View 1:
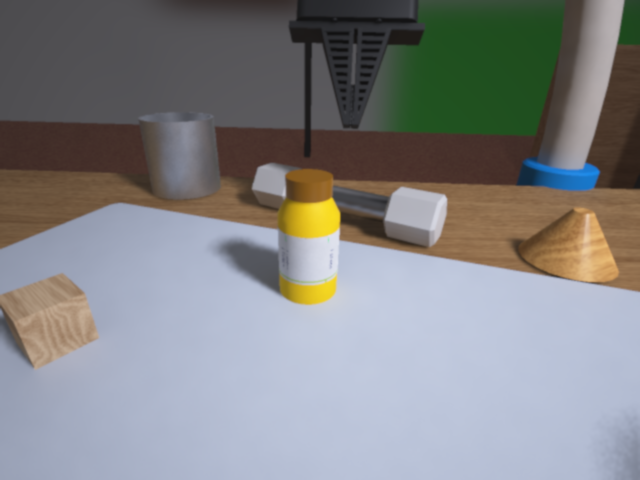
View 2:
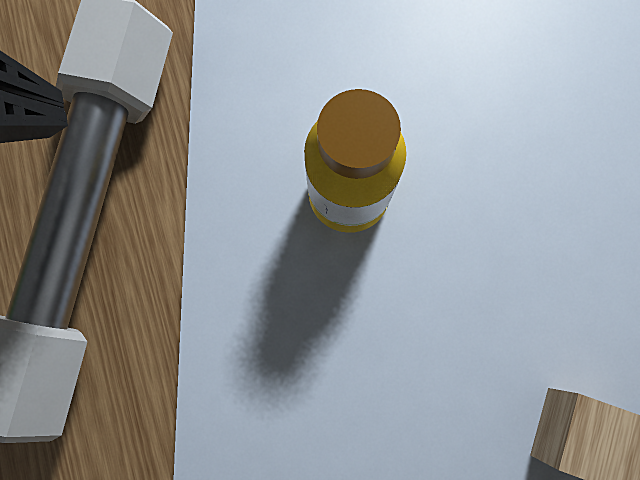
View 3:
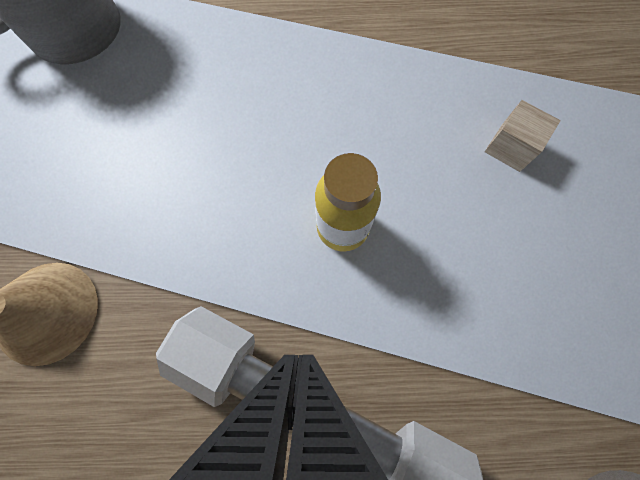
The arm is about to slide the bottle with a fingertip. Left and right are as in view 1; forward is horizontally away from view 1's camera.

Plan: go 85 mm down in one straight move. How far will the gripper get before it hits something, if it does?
About 75 mm
